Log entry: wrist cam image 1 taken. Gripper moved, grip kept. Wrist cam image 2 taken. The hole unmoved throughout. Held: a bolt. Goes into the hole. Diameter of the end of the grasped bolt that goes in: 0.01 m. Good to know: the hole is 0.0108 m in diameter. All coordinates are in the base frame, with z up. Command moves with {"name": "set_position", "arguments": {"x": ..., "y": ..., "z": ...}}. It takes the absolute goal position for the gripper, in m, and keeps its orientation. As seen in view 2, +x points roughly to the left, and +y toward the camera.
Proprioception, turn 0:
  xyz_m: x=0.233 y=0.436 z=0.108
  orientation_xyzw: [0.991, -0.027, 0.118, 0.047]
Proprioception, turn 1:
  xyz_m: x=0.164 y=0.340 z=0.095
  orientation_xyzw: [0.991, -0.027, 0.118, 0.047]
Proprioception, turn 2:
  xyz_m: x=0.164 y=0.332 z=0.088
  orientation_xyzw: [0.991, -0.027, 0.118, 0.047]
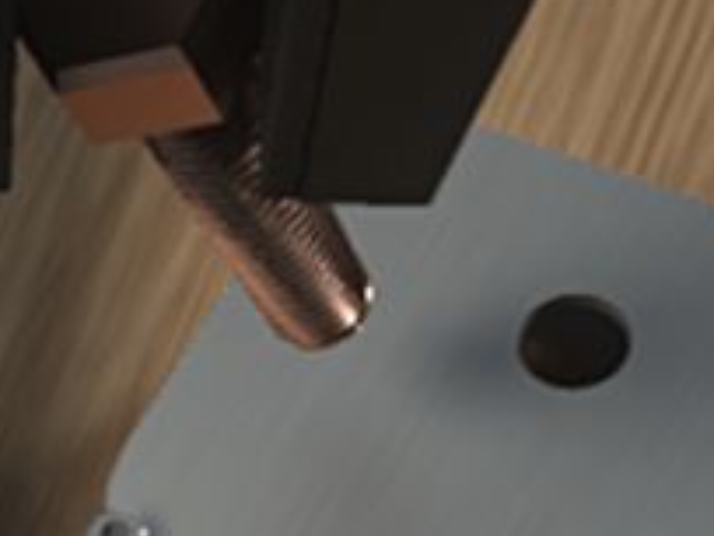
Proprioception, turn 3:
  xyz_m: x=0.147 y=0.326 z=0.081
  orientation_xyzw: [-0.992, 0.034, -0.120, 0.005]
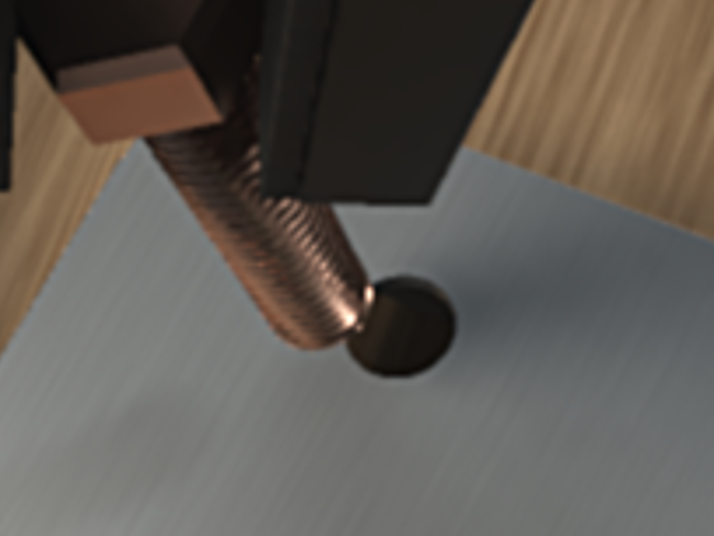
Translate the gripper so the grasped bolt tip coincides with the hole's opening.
{"name": "set_position", "arguments": {"x": 0.140, "y": 0.325, "z": 0.072}}
